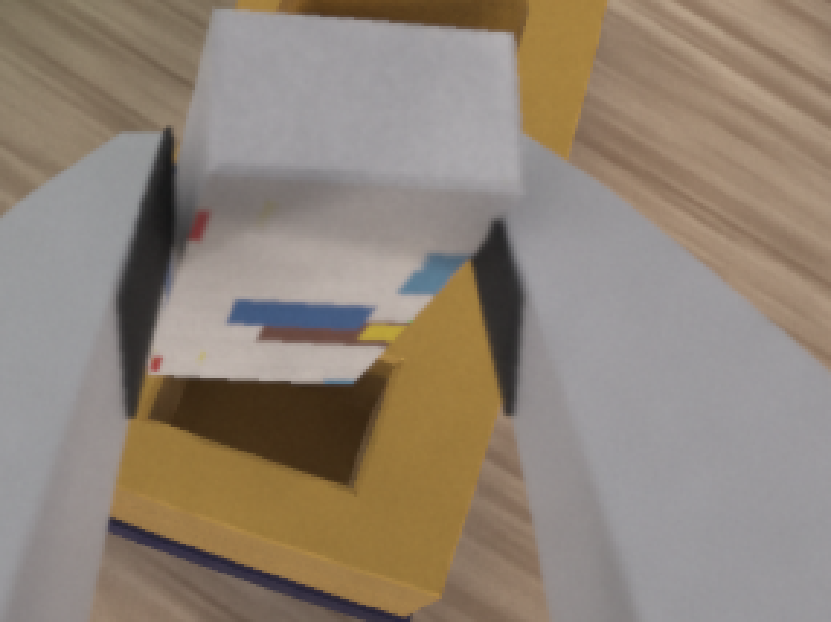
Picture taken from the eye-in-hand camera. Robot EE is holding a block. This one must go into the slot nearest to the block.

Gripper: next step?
Tilt the block's top 7° left, pivoting on its tip. Turn it 18° clockwise, as seen from its top. Move the block 3.5 mm right and 5.1 mm down in the image. Then guide it straight in.

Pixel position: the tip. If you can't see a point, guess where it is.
(251, 324)

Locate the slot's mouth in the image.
(272, 390)

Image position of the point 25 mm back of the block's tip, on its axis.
(281, 269)

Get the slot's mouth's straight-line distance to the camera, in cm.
20.0 cm

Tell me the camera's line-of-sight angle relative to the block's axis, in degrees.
18°

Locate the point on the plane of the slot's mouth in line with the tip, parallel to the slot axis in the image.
(248, 357)
